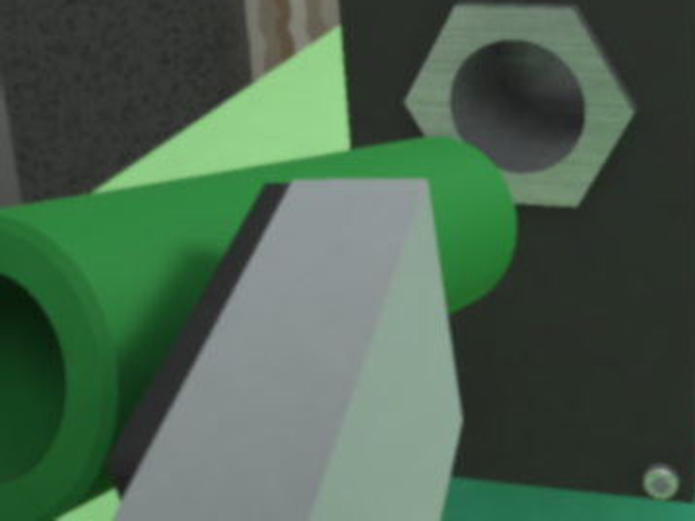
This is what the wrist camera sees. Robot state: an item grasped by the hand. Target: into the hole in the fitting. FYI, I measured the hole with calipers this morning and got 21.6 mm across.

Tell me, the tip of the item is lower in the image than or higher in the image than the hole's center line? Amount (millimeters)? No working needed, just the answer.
Lower, 0.6 mm
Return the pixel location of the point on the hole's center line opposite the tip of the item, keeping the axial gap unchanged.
(422, 216)
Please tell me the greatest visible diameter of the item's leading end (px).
172 px
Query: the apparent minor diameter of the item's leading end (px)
153 px
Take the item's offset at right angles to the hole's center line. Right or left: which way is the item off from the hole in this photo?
It's off to the right.
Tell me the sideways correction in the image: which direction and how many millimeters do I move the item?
Left, 1.8 mm
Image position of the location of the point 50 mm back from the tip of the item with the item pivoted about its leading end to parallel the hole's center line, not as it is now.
(206, 501)
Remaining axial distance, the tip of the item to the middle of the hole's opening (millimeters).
41.6 mm
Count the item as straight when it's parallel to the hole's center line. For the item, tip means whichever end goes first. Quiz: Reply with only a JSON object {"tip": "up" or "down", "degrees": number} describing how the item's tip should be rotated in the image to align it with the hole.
{"tip": "up", "degrees": 14}
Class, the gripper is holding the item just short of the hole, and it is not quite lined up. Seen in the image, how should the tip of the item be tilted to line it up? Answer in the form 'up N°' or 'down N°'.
up 14°
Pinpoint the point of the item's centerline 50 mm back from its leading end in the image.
(119, 328)
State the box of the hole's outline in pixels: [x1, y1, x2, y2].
[449, 39, 585, 173]
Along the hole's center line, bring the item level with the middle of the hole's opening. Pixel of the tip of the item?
(528, 112)
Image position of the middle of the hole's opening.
(516, 107)
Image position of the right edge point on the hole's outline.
(585, 111)
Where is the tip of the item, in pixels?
(437, 222)
